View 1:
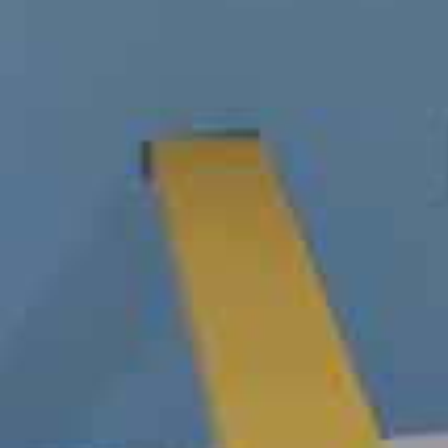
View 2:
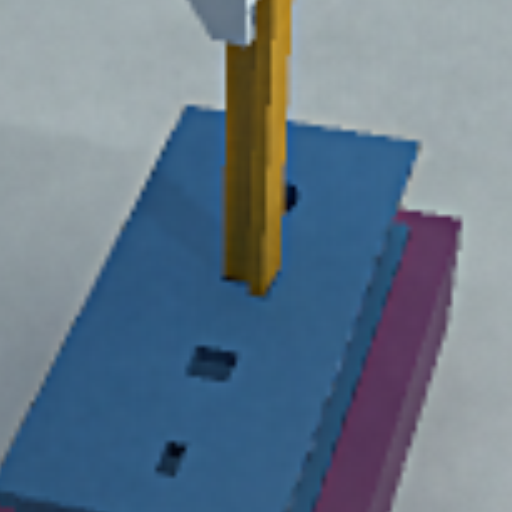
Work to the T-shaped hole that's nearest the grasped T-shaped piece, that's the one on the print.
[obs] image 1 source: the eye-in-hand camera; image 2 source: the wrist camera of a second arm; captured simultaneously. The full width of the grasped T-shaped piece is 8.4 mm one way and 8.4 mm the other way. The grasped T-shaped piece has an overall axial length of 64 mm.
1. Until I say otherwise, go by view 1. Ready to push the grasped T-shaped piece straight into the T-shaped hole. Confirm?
Not yet. Turn the grasped T-shaped piece 6° counterclockwise, as seen from its tail end. Then slide it straight in.
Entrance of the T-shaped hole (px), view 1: (201, 186)
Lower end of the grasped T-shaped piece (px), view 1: (202, 187)
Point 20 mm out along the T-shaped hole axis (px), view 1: (238, 316)
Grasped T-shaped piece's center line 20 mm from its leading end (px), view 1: (241, 316)
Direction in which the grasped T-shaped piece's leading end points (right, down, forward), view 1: [-0.01, -0.37, 0.93]
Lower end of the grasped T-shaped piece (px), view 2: (248, 277)
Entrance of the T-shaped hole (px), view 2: (248, 278)
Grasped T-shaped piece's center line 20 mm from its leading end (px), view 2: (251, 183)
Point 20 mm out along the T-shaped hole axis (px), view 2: (251, 183)
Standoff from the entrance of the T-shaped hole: 0.0 cm
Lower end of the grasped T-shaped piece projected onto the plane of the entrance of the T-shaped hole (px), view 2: (248, 278)
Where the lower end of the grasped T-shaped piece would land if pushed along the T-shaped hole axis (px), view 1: (202, 186)
